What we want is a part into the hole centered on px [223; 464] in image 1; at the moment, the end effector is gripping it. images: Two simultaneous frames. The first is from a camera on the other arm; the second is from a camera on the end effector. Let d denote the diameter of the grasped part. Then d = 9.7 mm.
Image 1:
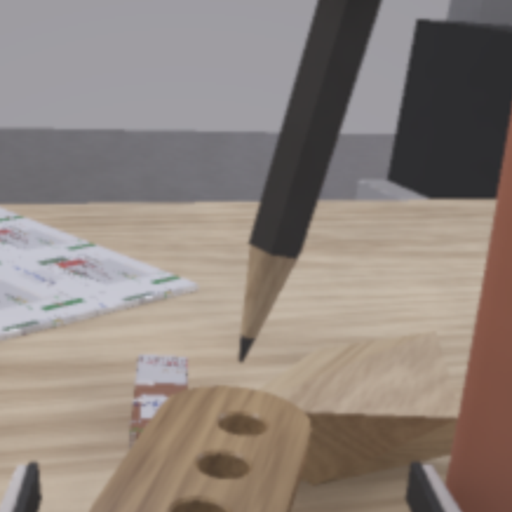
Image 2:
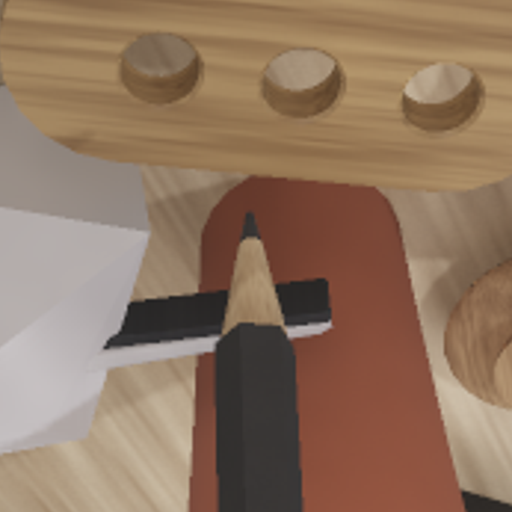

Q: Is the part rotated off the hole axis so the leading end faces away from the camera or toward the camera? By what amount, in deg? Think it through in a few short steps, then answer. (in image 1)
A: If it were straight, the part would be seen about 67° from end-on
It's seen about 67° from end-on
Its tail end leans 67 - 67 = 0°
Answer: 0°
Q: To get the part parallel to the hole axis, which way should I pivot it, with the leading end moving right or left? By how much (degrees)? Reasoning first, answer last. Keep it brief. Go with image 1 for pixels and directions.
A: Leading end at (240, 361)
50 mm back along its center line: (333, 54)
If it were straight, that would be at (276, 44)
The difference has a component of 58.3 px right
At about 6.9 px/mm, that's 58.3 / 6.9 = 8.4 mm
Its tail end leans asin(8.4 / 50) = 10° that way, so its leading end points left
Answer: right, 10°
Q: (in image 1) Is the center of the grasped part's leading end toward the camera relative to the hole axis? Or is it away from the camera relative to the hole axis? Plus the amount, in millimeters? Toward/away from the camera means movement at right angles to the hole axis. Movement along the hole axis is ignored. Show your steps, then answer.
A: Image 1: leading end at (240, 361), hole at (223, 464)
Image 2: leading end at (249, 214), hole at (301, 86)
Let g be the gap along the axis, d the offset away from image 1's camera, and s the offset to the right in image 1
s ≈ 1.0 mm
In image 1 it looks 18.1 mm out along the axis: 0.87 g + 0.49 d = 18.1
In image 2 it looks -7.9 mm across the axis (right is positive): 0.99 d - 0.1 s = -7.9
Solving: g = 25.2 mm, d = -7.9 mm
Answer: toward, 7.9 mm
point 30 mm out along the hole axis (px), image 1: (239, 319)
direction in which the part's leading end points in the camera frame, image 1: [-0.23, 0.82, 0.52]
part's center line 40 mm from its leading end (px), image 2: (259, 482)
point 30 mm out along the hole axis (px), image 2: (315, 228)
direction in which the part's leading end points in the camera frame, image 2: [-0.01, -0.87, 0.49]
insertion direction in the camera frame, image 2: [-0.01, -0.78, 0.63]
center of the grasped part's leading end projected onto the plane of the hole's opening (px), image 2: (242, 96)
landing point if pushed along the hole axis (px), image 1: (226, 484)
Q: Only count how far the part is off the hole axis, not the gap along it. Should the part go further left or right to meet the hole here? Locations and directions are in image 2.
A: right
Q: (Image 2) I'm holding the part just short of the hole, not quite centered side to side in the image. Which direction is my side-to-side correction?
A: Rightward.
